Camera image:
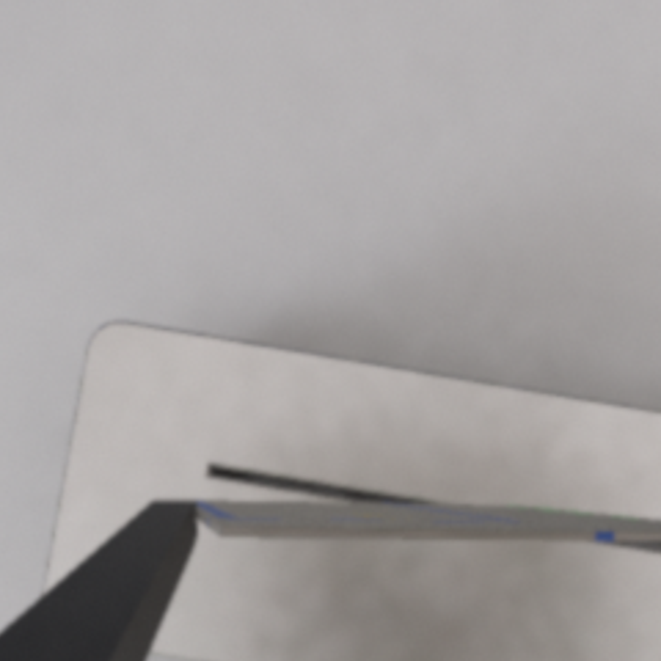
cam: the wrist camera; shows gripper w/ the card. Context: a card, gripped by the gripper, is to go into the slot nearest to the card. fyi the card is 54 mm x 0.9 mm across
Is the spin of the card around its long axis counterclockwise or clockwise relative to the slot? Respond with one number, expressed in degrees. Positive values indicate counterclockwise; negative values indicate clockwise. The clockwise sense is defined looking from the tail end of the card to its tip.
9
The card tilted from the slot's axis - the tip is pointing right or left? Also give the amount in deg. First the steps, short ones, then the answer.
Tip at (354, 505)
50 mm back along its center line: (430, 518)
If it were straight, that would be at (329, 498)
The difference has a component of 101.4 px right
At about 8.55 px/mm, that's 101.4 / 8.55 = 11.9 mm
Its tail end leans asin(11.9 / 50) = 14° that way, so its tip points left
=> left, 14°
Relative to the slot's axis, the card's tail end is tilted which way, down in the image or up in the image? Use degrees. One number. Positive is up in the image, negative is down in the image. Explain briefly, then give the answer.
Tip at (354, 505)
50 mm back along its center line: (430, 518)
If it were straight, that would be at (329, 498)
The difference has a component of 19.6 px down in the image
At about 8.55 px/mm, that's 19.6 / 8.55 = 2.3 mm
Its tail end leans asin(2.3 / 50) = 3° that way, so its tip points up in the image
=> -3
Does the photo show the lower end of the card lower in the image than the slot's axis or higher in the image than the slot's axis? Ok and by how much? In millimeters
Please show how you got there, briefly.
Tip at (354, 505), slot at (347, 493)
Gap along the axis ≈ 47.8 mm
Pushed straight in, it lands at (369, 509)
Its miss has a component of 15.9 px down in the image
Scale that way ≈ 5.1 px/mm
Offset = 15.9 / 5.1 = 3.1 mm
=> lower, 3.1 mm
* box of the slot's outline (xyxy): [211, 465, 484, 521]
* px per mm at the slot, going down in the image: 5.1
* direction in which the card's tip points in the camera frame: [-0.24, 0.00, 0.97]
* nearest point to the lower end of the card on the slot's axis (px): (327, 485)
